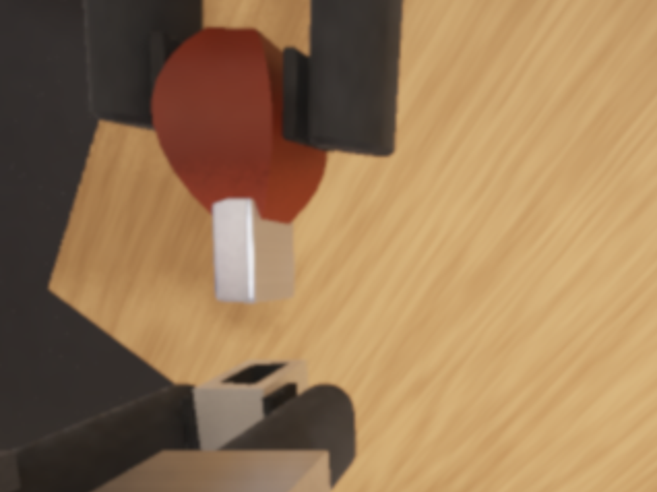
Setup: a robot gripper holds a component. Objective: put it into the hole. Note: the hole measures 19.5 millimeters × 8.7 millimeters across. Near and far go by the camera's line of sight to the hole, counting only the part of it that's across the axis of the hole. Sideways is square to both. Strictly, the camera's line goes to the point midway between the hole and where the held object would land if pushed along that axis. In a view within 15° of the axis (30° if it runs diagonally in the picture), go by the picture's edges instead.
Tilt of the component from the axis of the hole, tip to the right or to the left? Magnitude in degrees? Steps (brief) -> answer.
Tip at (256, 299)
30 mm back along its center line: (250, 129)
If it were straight, that would be at (238, 126)
The difference has a component of 12.3 px to the right
At about 6.29 px/mm, that's 12.3 / 6.29 = 2.0 mm
Its rear end leans asin(2.0 / 30) = 4° that way, so its tip points to the left
So: 4 degrees left
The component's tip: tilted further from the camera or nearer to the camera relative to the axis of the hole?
Nearer
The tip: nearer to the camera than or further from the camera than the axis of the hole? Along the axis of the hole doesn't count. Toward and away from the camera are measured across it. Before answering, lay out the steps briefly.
Tip at (256, 299), hole at (254, 373)
Gap along the axis ≈ 19.3 mm
Pushed straight in, it lands at (266, 399)
Its miss has a component of 27.5 px nearer to the camera
Scale that way ≈ 1.22 px/mm
Offset = 27.5 / 1.22 = 22.5 mm
So: Nearer
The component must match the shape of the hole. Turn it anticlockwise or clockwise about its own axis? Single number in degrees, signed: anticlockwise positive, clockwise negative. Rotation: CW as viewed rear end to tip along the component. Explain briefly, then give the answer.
Across its tip, its midline runs from (235, 298) to (276, 300)
Matched to the hole, that would run from (235, 298) to (276, 300)
So it's rolled about 0°
So: 0
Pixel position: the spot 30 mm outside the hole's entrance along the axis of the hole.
(240, 236)
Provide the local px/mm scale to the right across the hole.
4.9
